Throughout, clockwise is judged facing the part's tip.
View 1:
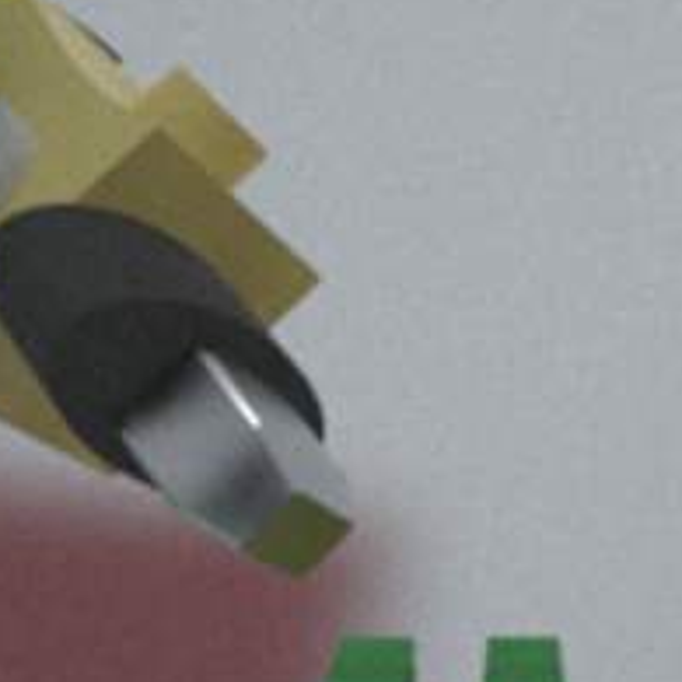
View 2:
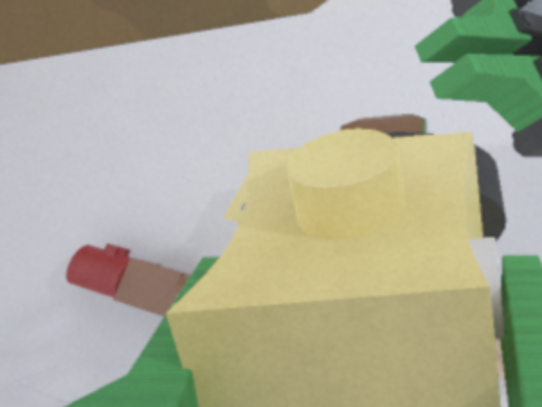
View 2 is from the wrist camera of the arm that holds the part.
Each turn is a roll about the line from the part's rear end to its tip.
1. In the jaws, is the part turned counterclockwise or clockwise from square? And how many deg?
clockwise, 5.5°
